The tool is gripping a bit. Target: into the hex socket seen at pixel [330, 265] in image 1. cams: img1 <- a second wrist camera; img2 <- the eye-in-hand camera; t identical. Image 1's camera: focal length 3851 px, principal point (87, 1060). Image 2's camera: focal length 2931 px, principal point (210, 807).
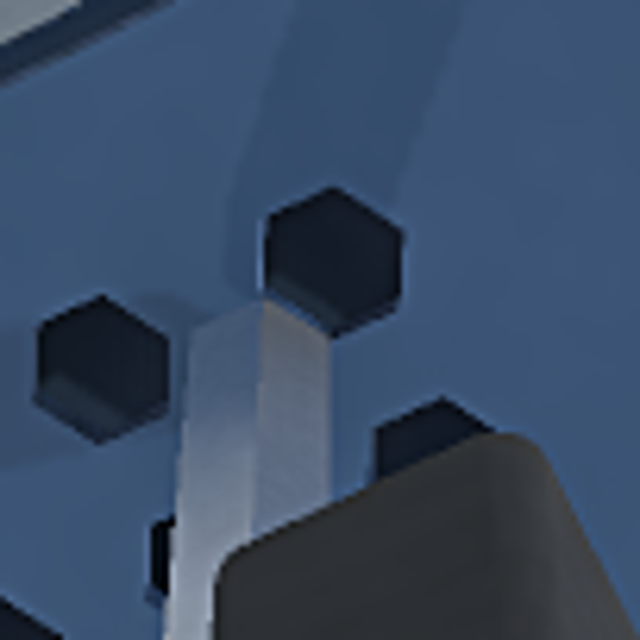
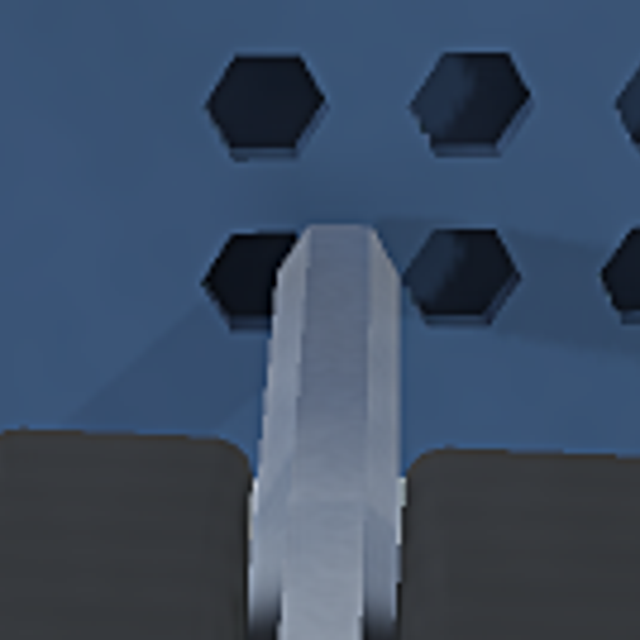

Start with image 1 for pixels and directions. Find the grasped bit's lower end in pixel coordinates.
(258, 368)
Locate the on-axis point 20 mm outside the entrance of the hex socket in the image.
(250, 477)
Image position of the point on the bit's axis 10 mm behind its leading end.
(253, 476)
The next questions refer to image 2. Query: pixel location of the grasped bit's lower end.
(338, 272)
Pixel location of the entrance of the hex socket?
(262, 282)
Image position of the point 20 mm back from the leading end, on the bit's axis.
(329, 446)
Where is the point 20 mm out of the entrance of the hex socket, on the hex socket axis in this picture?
(294, 480)
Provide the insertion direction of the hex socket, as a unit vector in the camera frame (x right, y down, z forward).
[-0.06, -0.59, 0.81]
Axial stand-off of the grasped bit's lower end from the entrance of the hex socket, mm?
2.6 mm
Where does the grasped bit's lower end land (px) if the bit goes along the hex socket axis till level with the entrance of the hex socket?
(333, 249)
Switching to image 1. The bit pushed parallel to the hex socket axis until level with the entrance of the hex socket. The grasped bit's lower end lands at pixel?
(269, 342)
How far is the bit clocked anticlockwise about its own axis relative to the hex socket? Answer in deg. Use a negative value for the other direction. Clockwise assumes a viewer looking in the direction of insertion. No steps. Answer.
-1
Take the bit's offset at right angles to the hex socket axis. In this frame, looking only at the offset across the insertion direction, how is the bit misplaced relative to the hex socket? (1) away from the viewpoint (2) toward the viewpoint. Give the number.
1
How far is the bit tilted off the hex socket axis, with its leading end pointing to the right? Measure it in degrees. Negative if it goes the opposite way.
-7
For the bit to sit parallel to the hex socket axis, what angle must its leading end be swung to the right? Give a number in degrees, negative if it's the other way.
7
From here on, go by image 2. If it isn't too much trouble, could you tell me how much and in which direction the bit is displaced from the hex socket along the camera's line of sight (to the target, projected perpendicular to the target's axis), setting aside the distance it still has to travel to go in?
1.0 mm toward the camera
